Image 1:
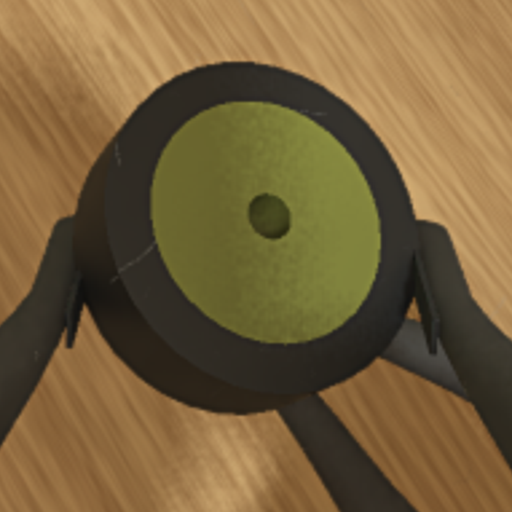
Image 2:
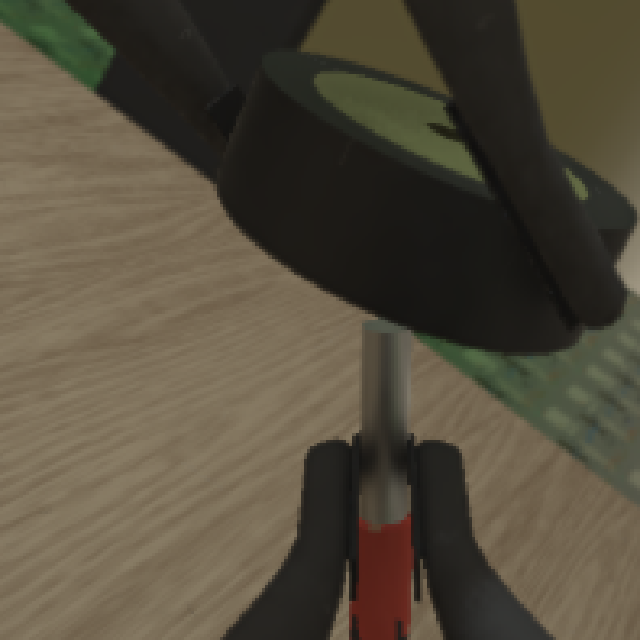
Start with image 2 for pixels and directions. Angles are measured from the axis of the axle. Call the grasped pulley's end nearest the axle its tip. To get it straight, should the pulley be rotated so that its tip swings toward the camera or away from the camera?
Toward the camera

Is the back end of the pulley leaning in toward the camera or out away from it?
toward

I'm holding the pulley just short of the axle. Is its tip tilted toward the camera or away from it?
Away from the camera.

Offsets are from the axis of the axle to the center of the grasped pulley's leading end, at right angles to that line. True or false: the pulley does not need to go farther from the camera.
False

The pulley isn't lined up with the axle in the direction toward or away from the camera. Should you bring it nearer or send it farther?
Farther

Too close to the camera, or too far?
Too close.

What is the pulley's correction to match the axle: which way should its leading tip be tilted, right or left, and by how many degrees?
Right, 21 degrees

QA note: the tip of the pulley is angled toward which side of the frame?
Left

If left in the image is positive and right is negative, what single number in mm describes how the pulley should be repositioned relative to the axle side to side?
+0.9 mm

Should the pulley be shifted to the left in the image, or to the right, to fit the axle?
It should be shifted to the left.

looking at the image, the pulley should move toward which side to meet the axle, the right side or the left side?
the left side
